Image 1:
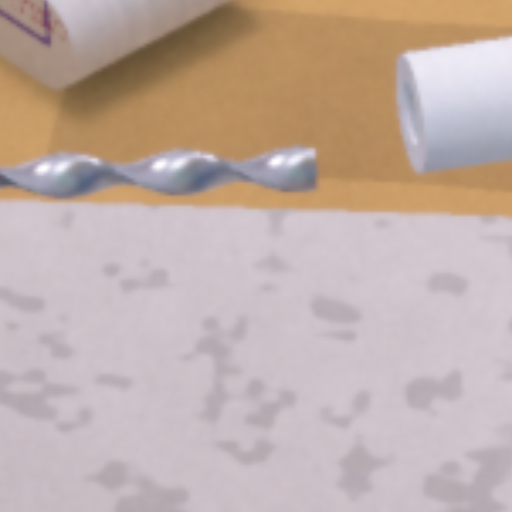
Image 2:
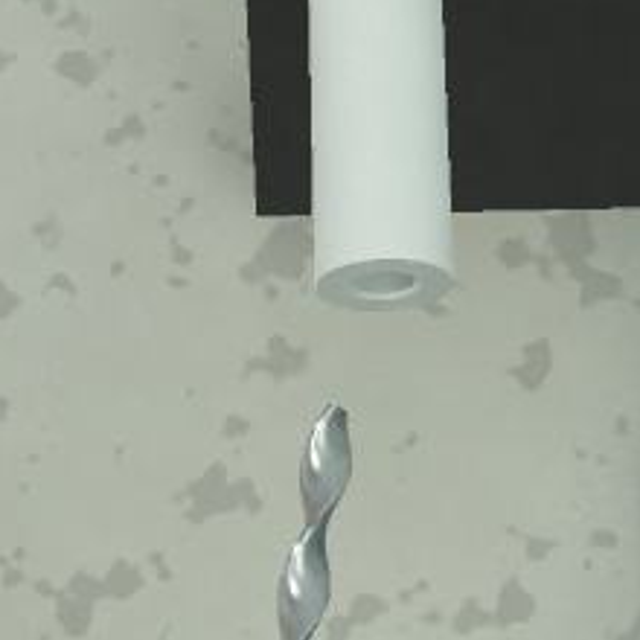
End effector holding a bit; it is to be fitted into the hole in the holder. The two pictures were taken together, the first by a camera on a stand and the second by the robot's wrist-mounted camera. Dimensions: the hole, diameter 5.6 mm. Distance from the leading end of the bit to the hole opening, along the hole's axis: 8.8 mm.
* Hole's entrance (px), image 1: [410, 113]
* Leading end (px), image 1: [315, 169]
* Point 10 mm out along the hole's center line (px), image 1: [312, 128]
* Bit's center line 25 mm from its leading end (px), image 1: [68, 175]
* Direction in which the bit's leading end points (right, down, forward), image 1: [1.00, -0.03, 0.03]
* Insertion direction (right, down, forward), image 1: [0.97, -0.15, 0.17]
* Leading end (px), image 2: [336, 412]
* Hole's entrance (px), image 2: [384, 286]
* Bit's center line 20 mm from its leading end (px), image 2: [298, 624]
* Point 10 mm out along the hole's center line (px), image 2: [387, 394]
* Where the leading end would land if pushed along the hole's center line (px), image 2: [333, 322]
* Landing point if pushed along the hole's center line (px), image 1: [400, 156]
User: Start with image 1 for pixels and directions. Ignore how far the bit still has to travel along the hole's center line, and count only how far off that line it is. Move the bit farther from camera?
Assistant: No
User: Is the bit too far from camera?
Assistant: Yes
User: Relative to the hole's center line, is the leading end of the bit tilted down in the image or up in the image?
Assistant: Down
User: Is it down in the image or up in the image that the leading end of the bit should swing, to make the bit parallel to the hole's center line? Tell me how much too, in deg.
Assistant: Up, 7.1°
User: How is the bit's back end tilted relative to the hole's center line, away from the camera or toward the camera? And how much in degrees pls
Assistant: Away, 8.3°
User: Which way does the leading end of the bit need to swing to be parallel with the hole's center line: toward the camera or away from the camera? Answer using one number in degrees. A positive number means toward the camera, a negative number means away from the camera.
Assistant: -8.3
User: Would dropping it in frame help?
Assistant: No
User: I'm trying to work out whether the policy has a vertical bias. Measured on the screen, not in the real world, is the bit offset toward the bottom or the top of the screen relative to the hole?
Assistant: Bottom
